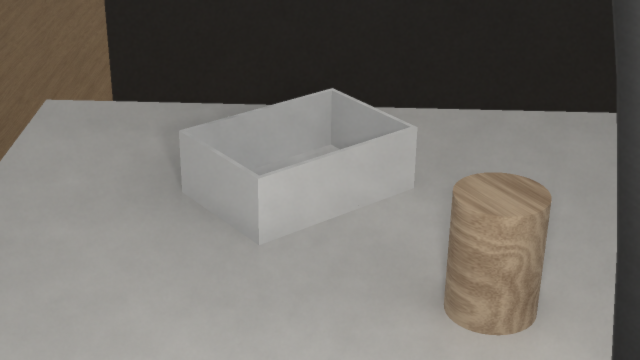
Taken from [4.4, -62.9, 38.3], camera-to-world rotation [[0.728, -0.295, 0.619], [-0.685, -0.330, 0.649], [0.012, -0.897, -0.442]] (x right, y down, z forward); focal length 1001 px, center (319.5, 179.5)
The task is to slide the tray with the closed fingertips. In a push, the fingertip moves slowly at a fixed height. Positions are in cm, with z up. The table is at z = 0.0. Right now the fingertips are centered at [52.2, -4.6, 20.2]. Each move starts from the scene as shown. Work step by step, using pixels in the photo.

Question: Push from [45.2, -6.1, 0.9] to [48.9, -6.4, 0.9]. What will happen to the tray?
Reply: Center of mass: [298, 168]
Path: [196, 215] to [235, 202]
The line of the push goes through the center of mass.
That leaves almost no lever to turn it.
Answer: It slides along with almost no turn.

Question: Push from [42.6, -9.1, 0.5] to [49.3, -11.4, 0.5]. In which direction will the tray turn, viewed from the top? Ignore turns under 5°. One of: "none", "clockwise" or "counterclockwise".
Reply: Center of mass: [298, 168]
Path: [192, 244] to [279, 226]
Looking along the push, its line passes 6.1 cm right of the center of mass.
Pushing on the right turns it counterclockwise.
Answer: counterclockwise

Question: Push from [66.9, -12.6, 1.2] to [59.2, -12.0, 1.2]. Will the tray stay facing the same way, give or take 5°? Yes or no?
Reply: Center of mass: [298, 168]
Path: [440, 159] to [373, 183]
Looking along the push, its line passes 4.7 cm left of the center of mass.
Pushing on the left turns it clockwise.
Answer: No

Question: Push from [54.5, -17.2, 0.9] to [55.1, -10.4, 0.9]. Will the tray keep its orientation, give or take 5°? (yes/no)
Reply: Center of mass: [298, 168]
Path: [380, 227] to [324, 194]
The line of the push goes through the center of mass.
That leaves almost no lever to turn it.
Answer: yes

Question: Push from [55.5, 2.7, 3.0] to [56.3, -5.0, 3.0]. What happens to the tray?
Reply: Center of mass: [298, 168]
Path: [228, 123] to [291, 147]
Looking along the push, its line passes 1.2 cm left of the center of mass.
Pushing on the left turns it clockwise.
Answer: It slides, and turns clockwise by about 15° (seen from above).
